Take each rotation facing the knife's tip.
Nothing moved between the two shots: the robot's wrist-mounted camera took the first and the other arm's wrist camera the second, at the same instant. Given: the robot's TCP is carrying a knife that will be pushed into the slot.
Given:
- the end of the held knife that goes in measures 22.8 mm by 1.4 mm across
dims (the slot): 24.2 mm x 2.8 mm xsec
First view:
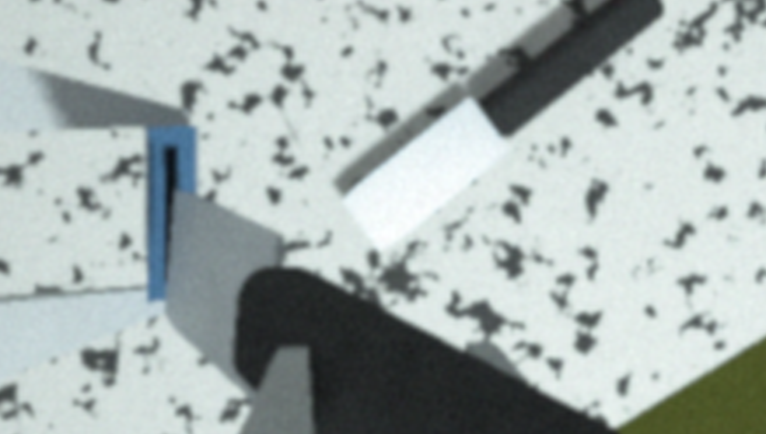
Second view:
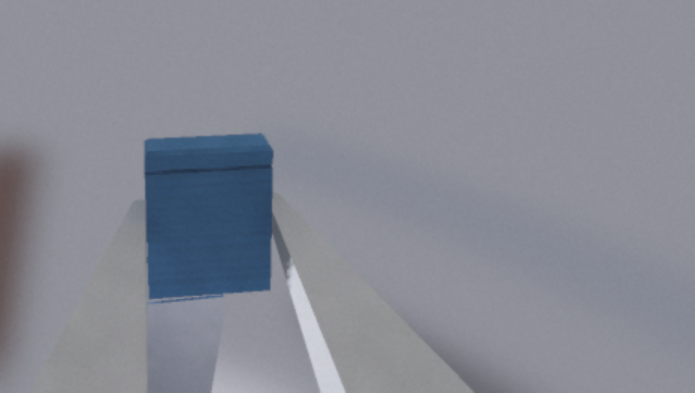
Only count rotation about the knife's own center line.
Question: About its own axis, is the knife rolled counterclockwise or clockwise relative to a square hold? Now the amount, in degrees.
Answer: counterclockwise, 6°
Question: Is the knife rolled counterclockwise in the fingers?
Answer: yes
